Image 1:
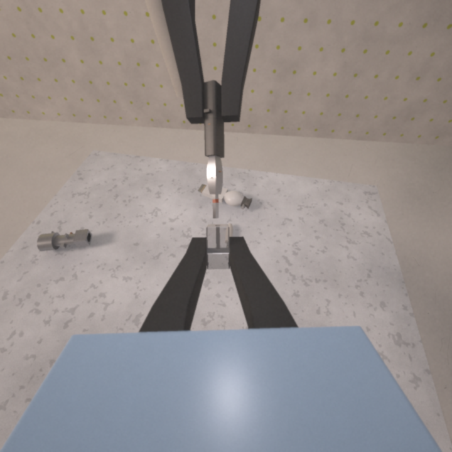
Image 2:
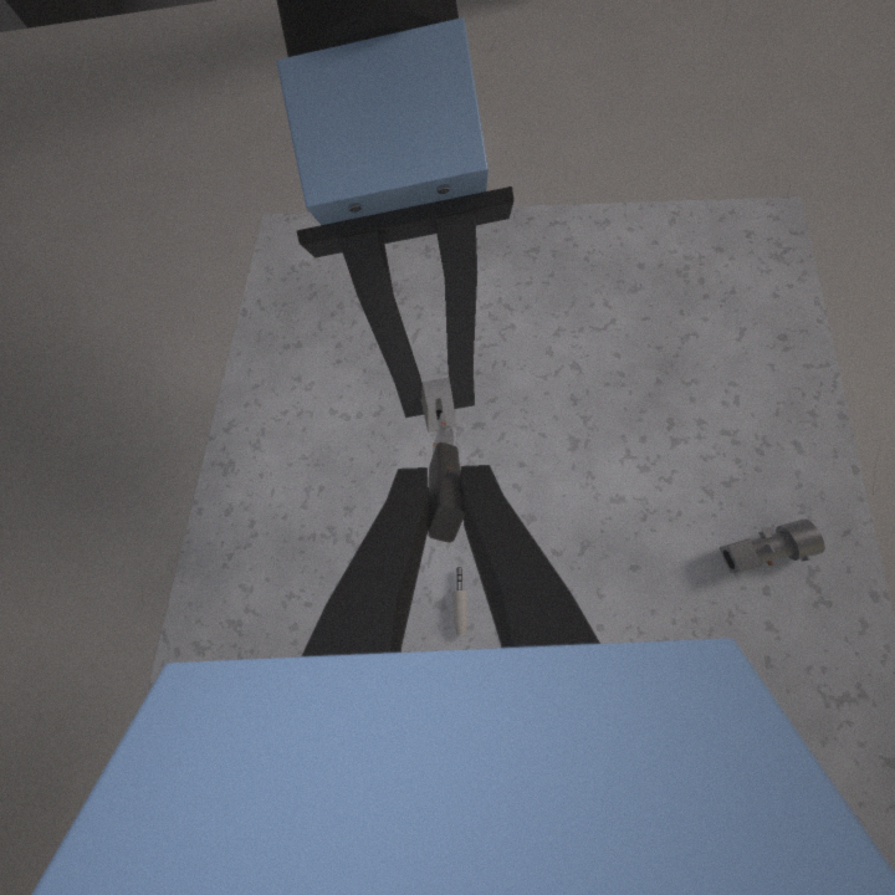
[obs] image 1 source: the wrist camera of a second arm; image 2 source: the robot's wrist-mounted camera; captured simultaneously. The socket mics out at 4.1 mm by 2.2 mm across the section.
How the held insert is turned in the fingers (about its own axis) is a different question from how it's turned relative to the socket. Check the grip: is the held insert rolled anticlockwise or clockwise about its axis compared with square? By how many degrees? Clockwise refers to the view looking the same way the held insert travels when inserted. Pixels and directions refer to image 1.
Hard to tell from this view: somewhere between 30.0° clockwise and 5.0° anticlockwise. I'd look again from closer, or from another side.
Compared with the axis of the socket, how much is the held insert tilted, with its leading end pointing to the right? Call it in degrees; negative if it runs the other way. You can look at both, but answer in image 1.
0.0
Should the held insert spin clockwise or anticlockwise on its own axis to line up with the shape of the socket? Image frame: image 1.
anticlockwise
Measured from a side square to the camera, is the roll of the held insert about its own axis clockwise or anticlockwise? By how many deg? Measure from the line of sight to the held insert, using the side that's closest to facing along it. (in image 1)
Unclear from this view: somewhere between 69.0° clockwise and 1.0° anticlockwise. A closer look or another angle would help.
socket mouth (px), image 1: x=217, y=225
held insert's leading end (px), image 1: x=215, y=218
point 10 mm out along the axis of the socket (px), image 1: x=217, y=208
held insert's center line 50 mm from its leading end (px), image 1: x=214, y=127
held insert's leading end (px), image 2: x=441, y=417
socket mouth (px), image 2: x=439, y=414
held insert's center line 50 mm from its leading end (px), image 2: x=444, y=482
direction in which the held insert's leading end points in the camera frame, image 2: [-0.03, -0.46, 0.89]
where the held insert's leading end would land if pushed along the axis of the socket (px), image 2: x=441, y=413
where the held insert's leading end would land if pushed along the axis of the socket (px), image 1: x=216, y=225
